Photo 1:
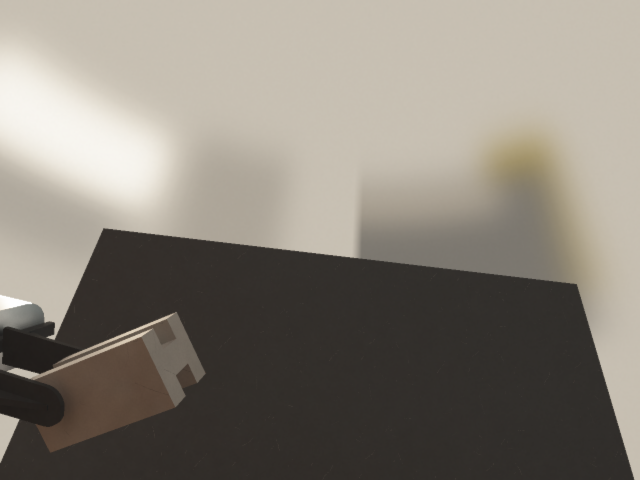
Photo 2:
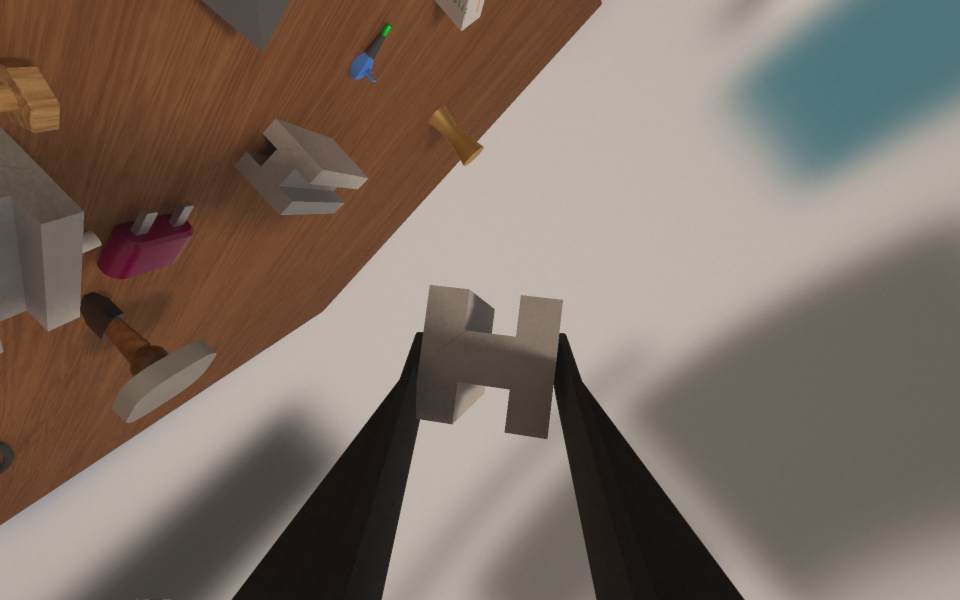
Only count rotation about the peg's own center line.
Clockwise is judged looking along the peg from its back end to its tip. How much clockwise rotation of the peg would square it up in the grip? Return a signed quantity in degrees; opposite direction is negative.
-7
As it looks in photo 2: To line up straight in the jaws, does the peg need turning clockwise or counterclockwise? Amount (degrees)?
counterclockwise, 7°
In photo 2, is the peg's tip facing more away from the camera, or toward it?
away
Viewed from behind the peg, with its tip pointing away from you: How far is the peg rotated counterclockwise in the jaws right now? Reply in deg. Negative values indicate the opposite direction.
-7
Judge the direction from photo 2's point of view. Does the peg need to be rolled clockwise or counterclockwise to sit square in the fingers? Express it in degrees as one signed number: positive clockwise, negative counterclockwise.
-7
